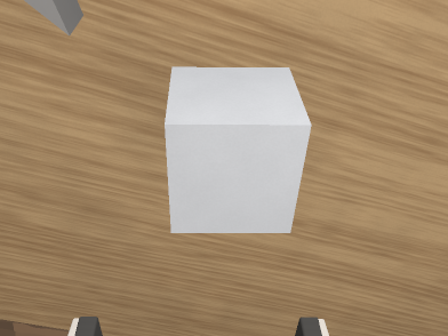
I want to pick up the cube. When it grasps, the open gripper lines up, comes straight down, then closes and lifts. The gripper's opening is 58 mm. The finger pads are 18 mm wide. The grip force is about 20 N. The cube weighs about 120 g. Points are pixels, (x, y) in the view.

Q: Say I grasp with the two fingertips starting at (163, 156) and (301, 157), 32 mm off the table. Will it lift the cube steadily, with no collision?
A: Yes.
